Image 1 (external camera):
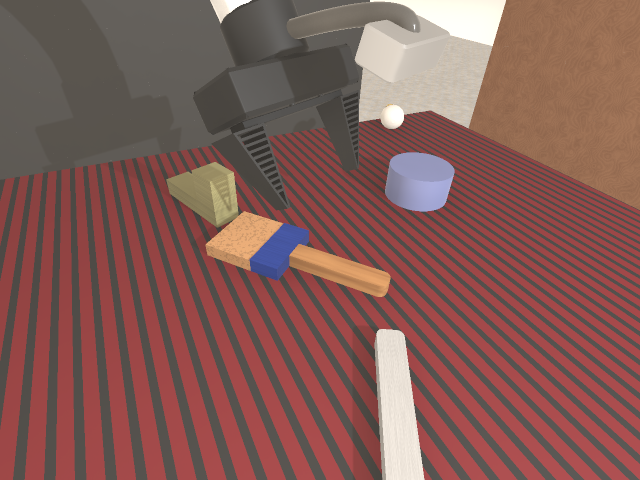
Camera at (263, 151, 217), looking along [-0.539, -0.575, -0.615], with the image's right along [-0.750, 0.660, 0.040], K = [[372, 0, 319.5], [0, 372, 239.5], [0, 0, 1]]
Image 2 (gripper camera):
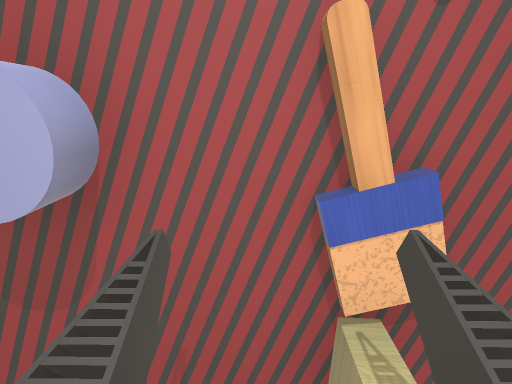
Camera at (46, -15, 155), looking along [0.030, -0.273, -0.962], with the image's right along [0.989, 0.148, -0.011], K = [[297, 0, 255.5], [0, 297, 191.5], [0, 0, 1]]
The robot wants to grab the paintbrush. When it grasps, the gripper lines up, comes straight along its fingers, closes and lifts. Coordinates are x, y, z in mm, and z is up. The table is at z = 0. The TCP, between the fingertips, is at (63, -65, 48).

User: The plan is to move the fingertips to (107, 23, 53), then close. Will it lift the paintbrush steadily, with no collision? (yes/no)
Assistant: no

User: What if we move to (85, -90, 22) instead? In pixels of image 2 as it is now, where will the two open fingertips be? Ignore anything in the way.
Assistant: (221, 271) and (406, 272)

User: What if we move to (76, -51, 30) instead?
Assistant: (210, 201) and (422, 201)

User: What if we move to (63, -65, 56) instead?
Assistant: (160, 251) and (412, 252)

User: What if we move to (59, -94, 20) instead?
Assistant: (172, 269) and (353, 270)

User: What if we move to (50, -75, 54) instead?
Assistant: (127, 267) and (369, 268)

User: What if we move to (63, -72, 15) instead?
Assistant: (185, 227) and (368, 227)
